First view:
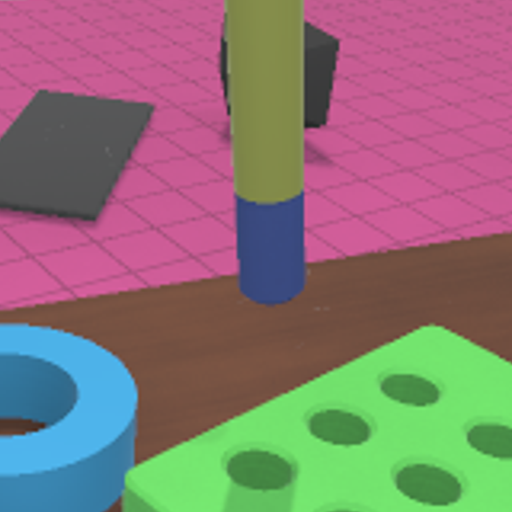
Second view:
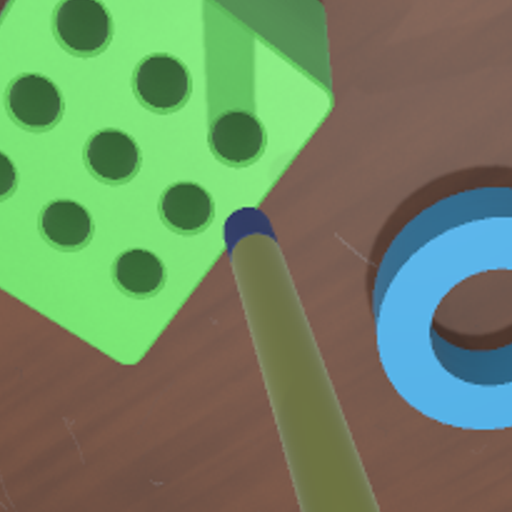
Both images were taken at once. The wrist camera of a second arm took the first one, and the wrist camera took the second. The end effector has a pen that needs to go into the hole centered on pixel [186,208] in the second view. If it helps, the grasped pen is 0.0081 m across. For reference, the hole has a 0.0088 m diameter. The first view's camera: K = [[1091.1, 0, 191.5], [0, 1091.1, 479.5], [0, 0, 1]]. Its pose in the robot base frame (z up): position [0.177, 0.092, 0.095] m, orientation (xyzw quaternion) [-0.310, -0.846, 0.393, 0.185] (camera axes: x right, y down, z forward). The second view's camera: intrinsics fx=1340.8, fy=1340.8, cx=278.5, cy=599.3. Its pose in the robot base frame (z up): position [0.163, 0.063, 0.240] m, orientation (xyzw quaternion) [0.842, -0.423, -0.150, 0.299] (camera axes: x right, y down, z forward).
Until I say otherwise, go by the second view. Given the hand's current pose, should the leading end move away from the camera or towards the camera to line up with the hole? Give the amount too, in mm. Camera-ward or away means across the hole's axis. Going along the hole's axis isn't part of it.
6.8 mm away

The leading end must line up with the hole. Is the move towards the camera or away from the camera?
away

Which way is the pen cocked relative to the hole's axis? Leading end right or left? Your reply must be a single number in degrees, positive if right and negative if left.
-6.7

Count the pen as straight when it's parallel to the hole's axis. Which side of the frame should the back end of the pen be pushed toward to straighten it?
Left

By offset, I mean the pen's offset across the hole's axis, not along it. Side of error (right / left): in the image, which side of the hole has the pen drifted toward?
Right

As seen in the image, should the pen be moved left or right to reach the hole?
Left

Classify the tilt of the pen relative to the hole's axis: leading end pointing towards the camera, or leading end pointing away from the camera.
away

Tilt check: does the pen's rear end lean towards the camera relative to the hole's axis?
yes
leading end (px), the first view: [272, 291]
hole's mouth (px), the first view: [340, 423]
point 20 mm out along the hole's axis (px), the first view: [364, 296]
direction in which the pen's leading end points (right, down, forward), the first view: [0.07, 0.74, 0.67]
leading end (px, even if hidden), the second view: [246, 229]
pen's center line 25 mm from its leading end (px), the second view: [264, 284]
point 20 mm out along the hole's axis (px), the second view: [180, 256]
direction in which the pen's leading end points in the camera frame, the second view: [-0.13, -0.56, 0.82]
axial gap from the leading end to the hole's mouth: 21.6 mm
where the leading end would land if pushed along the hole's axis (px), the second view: [249, 179]
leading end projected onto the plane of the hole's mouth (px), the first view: [253, 431]

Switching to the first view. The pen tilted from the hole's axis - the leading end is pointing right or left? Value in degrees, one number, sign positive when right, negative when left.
7.5
